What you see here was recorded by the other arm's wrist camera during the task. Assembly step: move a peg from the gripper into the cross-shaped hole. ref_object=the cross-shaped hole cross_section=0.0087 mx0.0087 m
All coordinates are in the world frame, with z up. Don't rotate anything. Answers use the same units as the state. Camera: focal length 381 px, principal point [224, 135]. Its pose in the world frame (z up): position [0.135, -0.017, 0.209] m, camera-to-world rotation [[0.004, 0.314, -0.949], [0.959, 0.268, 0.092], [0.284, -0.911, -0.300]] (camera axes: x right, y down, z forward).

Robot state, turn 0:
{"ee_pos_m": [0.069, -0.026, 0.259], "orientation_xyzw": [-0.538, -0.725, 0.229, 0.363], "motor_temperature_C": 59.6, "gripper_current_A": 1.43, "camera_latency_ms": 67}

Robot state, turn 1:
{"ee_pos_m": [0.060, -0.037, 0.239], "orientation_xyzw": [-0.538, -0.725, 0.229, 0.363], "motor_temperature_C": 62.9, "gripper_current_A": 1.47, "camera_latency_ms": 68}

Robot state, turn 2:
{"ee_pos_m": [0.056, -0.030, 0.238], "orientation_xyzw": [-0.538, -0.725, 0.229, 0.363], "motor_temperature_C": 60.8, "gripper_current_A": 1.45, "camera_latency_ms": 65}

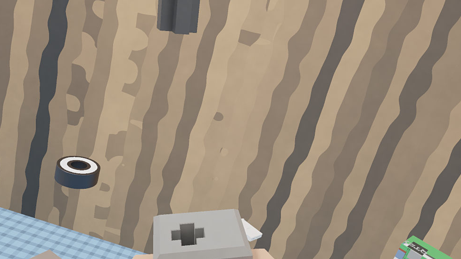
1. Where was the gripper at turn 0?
[0.069, -0.026, 0.259]
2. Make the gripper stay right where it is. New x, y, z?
[0.056, -0.030, 0.238]
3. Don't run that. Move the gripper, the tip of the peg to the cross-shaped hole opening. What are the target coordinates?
[0.049, -0.015, 0.188]
